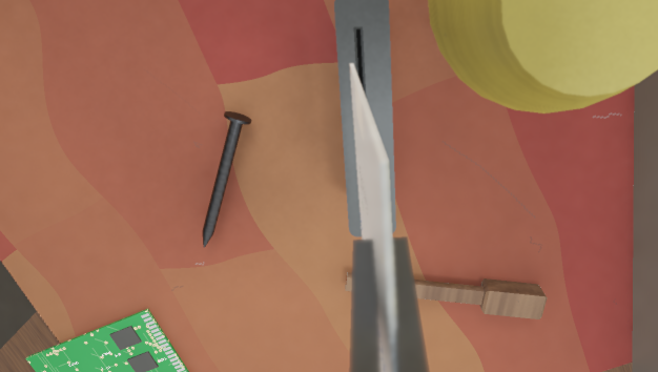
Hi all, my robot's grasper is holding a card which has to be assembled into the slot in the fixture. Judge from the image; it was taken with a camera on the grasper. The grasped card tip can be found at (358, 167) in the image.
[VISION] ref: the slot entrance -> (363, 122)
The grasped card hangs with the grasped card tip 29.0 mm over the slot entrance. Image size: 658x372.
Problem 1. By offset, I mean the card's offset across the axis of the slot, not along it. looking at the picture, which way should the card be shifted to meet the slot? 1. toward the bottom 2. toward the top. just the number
2

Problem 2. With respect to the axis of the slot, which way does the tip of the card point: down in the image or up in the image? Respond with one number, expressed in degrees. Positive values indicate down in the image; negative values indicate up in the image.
-0.1

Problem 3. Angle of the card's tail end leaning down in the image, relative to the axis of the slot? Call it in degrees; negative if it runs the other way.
0.1

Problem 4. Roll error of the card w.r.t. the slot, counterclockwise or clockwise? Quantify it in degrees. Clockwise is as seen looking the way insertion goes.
0.7° counterclockwise

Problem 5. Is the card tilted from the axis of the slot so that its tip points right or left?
Left
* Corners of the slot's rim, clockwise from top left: (356, 33), (360, 32), (369, 202), (365, 202)
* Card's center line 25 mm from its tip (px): (364, 200)
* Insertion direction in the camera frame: [0.01, -0.39, 0.92]
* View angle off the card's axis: 17.2°
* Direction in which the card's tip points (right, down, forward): [-0.04, -0.39, 0.92]
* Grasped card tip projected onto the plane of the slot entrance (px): (357, 140)
